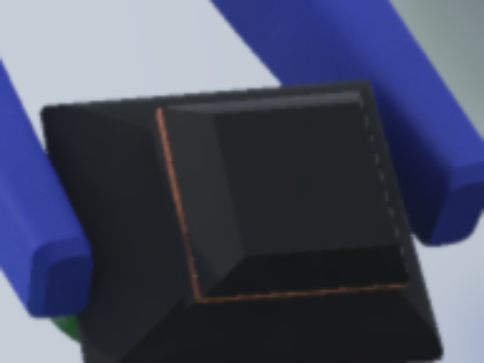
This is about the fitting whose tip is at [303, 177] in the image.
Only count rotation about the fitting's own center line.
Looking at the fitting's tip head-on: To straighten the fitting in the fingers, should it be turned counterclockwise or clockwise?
Counterclockwise
